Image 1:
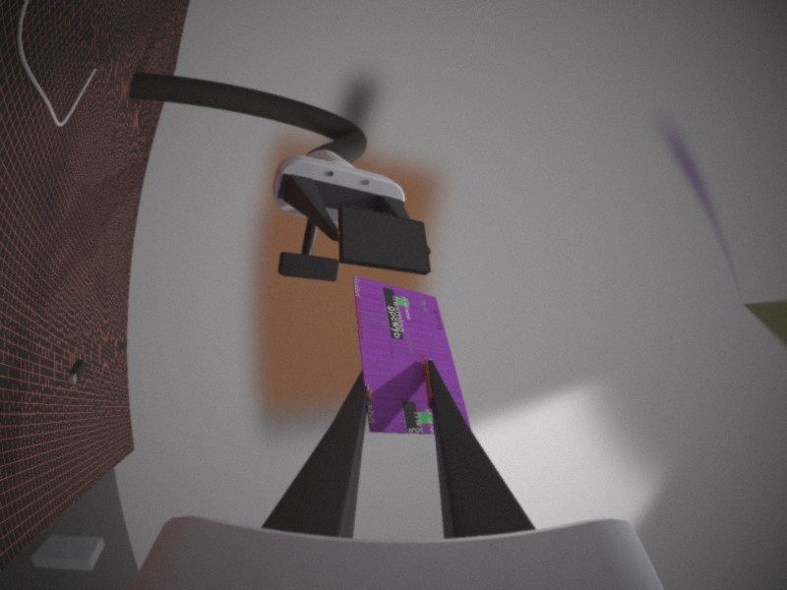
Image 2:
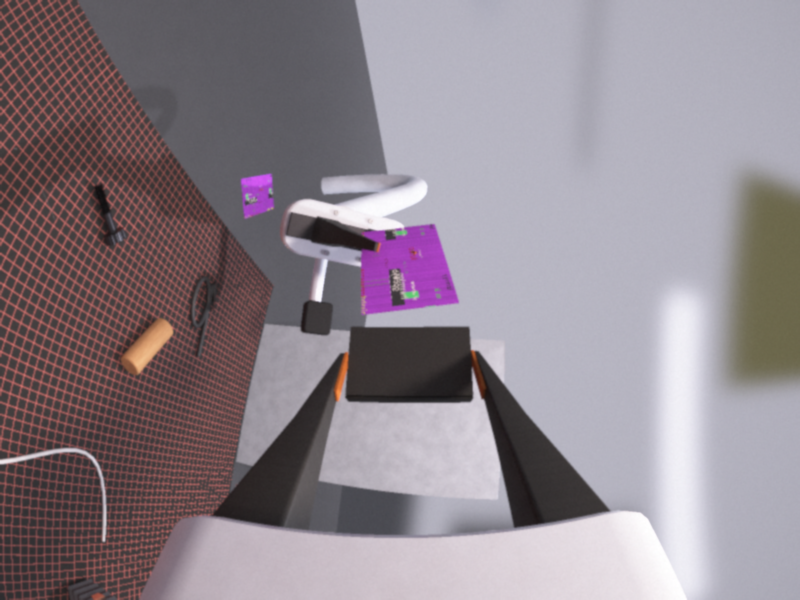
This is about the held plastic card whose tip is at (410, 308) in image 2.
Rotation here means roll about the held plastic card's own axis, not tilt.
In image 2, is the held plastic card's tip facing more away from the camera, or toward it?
Toward

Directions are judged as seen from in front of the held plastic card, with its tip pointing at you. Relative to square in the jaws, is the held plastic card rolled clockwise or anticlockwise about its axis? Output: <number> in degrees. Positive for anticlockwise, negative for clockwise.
30

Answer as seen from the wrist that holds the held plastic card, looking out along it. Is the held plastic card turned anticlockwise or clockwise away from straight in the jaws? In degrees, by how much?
Clockwise, 30 degrees

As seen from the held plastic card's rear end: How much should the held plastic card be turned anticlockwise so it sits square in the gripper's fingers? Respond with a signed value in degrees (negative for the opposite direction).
30

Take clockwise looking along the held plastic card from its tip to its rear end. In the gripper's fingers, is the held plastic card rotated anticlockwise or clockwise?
Anticlockwise
